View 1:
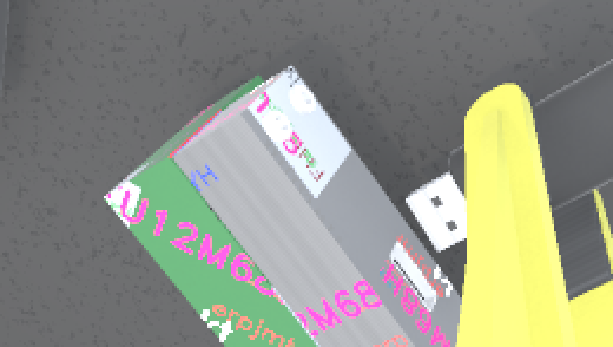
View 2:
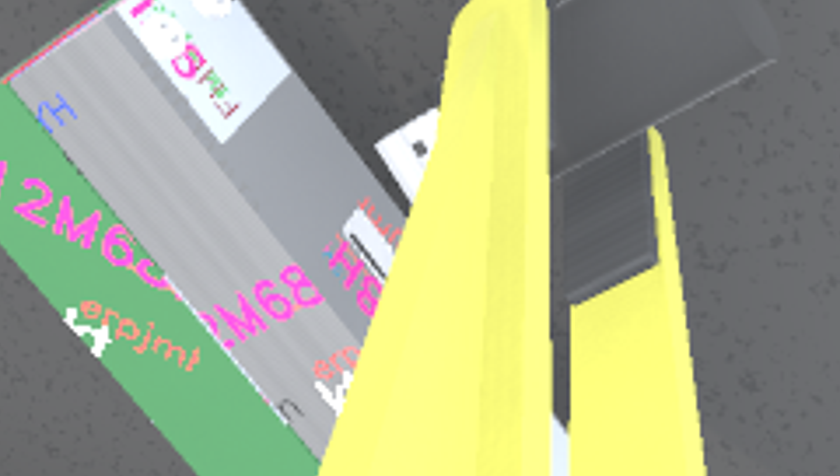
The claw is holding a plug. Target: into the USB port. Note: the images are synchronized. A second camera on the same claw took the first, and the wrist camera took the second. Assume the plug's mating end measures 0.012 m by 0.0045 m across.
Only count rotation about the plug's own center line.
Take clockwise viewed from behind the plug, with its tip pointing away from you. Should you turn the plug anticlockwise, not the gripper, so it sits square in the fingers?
yes
